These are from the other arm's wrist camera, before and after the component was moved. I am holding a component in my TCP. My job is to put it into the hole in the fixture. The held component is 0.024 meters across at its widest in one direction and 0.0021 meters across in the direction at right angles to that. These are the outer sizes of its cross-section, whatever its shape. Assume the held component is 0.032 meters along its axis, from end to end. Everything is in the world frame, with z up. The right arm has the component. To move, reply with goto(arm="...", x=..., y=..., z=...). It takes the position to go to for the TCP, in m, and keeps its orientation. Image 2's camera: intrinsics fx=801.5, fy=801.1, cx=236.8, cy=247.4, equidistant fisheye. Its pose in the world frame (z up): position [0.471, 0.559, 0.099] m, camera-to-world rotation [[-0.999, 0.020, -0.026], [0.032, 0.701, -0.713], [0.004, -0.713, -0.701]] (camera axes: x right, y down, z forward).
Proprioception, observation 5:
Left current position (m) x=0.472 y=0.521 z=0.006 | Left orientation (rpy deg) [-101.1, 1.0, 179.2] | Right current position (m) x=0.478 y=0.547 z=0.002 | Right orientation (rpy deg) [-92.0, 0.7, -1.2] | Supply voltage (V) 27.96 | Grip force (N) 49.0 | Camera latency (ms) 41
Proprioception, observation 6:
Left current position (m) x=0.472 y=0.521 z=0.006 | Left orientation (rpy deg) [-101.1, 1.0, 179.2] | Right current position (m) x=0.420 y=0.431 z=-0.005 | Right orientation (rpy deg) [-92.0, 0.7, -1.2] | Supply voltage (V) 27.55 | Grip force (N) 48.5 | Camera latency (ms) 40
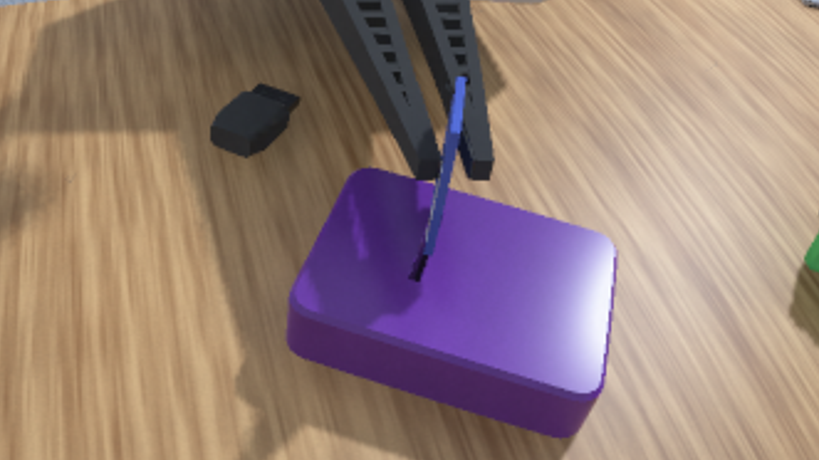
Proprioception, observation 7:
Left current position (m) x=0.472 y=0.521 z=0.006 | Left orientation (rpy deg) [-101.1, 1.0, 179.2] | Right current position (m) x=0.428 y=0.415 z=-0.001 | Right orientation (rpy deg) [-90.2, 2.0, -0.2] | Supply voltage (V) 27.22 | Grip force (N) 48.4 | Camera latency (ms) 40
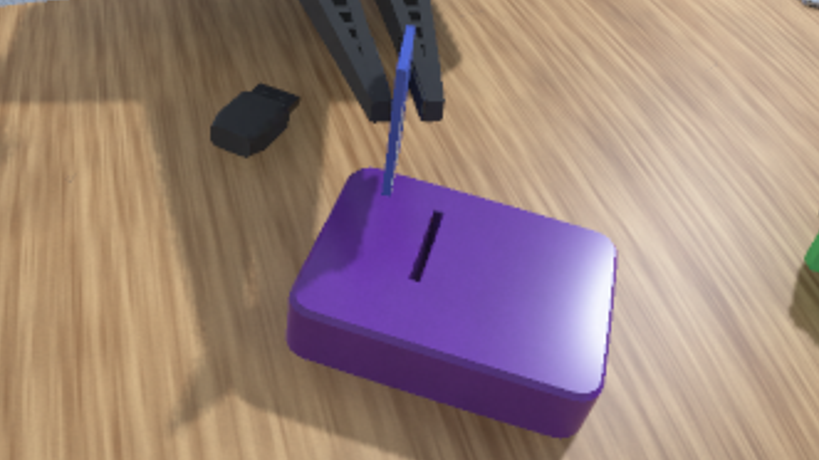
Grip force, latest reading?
48.4 N
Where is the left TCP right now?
x=0.472 y=0.521 z=0.006
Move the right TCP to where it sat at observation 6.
goto(arm="right", x=0.420, y=0.431, z=-0.005)
